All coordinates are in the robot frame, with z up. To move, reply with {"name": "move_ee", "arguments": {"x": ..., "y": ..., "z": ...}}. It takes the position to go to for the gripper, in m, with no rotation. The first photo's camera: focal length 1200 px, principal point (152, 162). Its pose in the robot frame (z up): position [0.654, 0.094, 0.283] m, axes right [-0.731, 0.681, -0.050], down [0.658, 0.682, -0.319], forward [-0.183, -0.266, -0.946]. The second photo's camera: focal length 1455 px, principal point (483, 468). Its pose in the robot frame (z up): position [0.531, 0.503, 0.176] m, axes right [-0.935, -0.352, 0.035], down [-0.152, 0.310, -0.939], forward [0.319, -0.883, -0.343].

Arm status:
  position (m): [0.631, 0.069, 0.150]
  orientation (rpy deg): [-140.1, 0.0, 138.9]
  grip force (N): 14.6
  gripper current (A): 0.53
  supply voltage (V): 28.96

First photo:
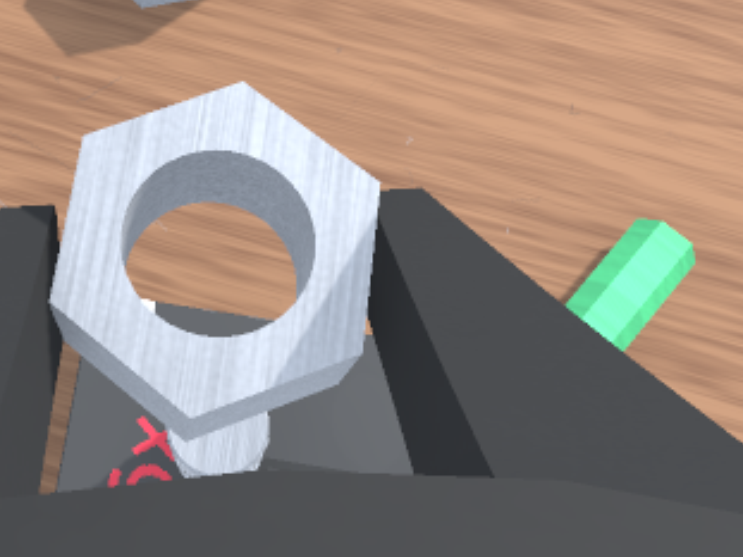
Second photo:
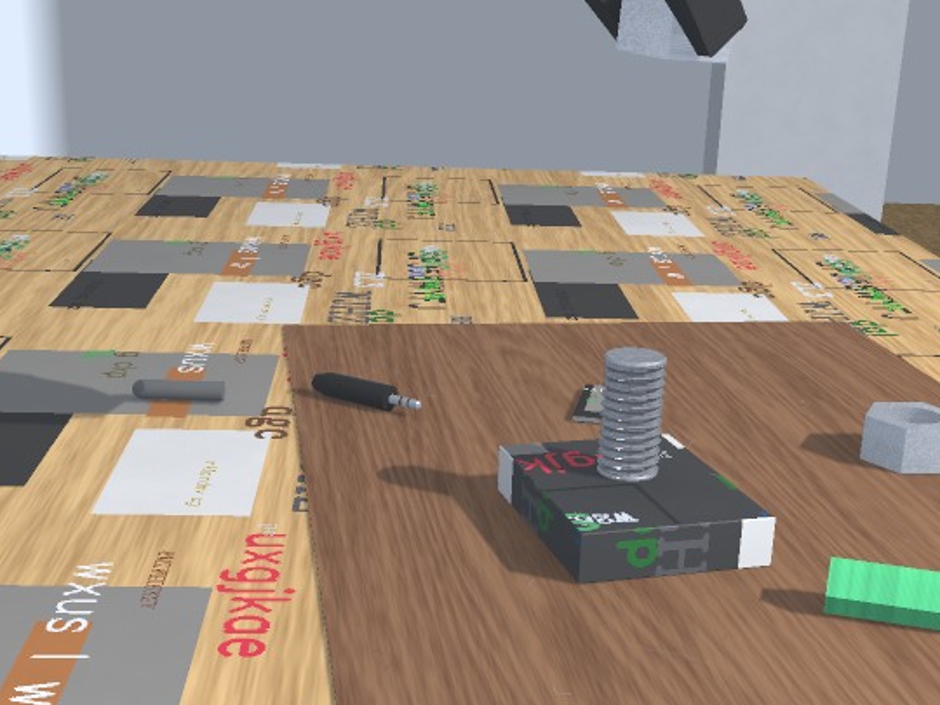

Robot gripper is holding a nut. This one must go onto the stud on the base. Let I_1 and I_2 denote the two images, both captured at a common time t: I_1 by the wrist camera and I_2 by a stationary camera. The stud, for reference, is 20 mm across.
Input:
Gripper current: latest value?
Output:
0.53 A
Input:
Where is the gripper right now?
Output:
[0.631, 0.069, 0.150]
